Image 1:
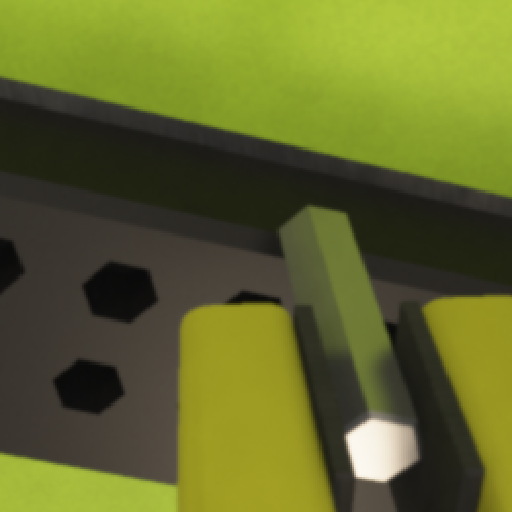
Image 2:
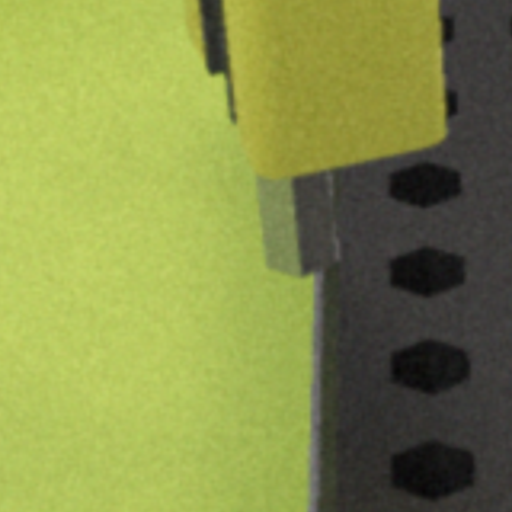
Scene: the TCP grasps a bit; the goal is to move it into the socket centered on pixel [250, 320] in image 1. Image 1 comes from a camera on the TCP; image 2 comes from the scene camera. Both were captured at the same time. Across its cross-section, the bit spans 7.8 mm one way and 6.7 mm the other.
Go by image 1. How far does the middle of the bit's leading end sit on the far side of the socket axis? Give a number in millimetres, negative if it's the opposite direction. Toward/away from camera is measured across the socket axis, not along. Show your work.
Image 1: tip at (314, 235), socket at (250, 320)
Image 2: tip at (301, 257), socket at (427, 271)
Let g be the gap along the axis, d the offset away from image 1's camera, and s the offset to the right in image 1
s ≈ 8.3 mm
In image 1 it looks -7.3 mm out along the axis: 0.61 g + 0.79 d - 0.05 s = -7.3
In image 2 it looks -11.7 mm across the axis (right is positive): 0.88 d - 0.47 s = -11.7
Solving: g = 0.2 mm, d = -8.9 mm
So: -8.9
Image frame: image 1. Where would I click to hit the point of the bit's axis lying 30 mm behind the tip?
(375, 443)
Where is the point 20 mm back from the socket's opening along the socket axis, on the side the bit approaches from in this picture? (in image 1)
(274, 454)
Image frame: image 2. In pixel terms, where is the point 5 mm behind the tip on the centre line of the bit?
(297, 214)
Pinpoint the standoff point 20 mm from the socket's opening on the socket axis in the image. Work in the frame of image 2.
(412, 93)
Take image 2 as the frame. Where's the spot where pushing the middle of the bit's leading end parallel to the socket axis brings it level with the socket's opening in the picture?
(301, 258)
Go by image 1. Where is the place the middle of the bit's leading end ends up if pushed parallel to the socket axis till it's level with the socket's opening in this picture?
(314, 234)
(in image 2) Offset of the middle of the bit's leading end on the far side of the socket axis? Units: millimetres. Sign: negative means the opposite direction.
3.5
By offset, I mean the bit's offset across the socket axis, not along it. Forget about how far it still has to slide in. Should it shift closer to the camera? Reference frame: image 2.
Yes
